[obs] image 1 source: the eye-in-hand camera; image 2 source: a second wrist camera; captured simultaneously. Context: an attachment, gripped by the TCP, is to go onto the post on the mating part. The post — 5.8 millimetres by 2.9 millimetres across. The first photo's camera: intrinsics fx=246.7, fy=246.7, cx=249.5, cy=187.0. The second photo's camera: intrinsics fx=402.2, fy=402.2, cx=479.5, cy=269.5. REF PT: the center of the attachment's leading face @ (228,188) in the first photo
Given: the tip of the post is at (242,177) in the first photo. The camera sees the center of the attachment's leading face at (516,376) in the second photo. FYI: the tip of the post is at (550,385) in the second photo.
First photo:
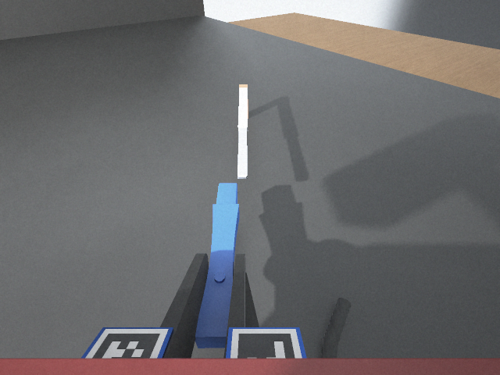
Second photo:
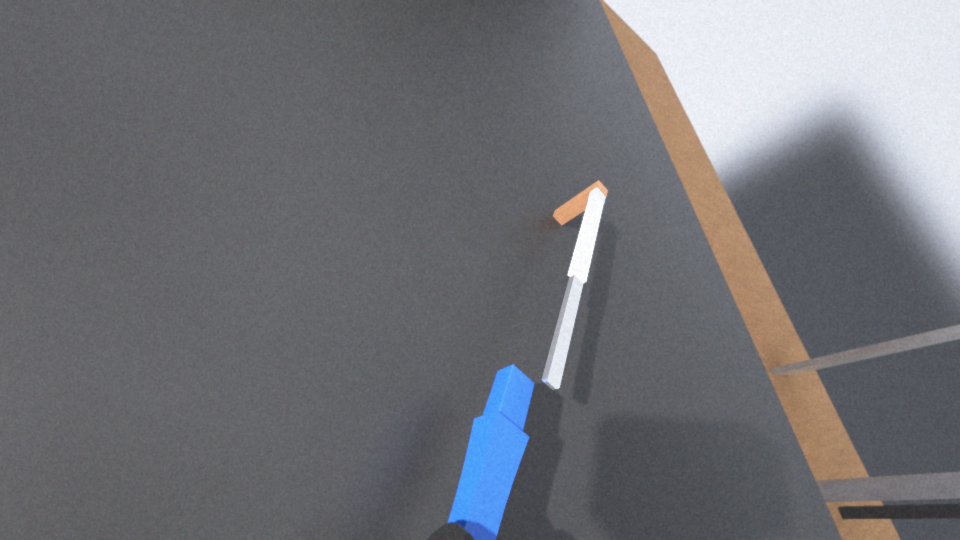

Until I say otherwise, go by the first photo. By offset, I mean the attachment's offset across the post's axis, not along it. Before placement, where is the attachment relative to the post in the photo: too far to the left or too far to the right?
It's too far to the left.

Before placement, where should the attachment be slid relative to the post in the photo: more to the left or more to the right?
It should be slid more to the right.

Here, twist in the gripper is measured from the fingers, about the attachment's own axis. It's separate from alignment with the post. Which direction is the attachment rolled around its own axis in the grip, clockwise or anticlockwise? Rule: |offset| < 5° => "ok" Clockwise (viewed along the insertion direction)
ok

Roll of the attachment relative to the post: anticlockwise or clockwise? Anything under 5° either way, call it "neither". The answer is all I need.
neither

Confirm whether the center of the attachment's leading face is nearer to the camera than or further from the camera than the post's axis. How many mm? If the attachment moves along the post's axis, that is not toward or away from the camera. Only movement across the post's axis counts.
8.4 mm further

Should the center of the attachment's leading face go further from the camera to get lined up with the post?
no

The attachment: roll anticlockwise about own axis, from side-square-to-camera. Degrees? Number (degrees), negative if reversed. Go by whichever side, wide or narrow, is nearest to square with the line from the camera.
7

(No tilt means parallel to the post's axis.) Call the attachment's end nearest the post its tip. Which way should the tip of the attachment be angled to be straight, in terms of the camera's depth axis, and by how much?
Toward the camera, 3°

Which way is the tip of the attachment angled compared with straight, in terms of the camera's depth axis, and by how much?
Away from the camera, 3°

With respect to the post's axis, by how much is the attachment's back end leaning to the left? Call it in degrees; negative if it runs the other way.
0
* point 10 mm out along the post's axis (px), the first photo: (242,189)
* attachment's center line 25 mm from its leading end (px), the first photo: (225,219)
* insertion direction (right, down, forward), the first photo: [-0.01, -0.68, 0.73]
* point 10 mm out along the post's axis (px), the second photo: (543,412)
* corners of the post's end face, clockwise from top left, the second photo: (544,382), (547,381), (556,389), (552,390)
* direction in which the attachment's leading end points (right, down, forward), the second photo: [0.30, -0.60, 0.74]
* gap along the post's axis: 0.3 mm
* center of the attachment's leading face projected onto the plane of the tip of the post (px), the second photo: (516,376)
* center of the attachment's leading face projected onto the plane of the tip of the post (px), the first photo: (228,187)

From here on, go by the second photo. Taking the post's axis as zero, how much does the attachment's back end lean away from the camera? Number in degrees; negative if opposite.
-2

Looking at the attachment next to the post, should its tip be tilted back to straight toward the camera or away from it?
Its tip should be tilted back toward the camera.

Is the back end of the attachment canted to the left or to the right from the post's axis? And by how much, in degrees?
2° right

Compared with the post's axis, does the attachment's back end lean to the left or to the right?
right
